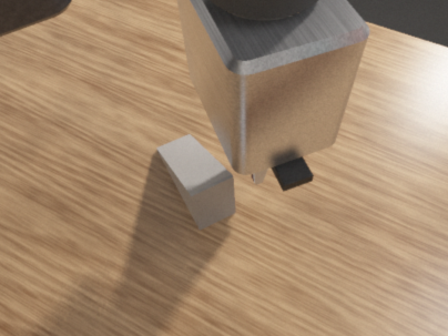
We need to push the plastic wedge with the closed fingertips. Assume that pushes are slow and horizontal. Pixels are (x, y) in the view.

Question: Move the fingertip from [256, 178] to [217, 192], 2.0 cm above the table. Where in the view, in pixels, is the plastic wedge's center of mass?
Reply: [198, 179]

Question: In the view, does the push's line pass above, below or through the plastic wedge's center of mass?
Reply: Below it

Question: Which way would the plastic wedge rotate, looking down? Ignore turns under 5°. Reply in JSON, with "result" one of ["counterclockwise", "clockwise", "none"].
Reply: {"result": "clockwise"}
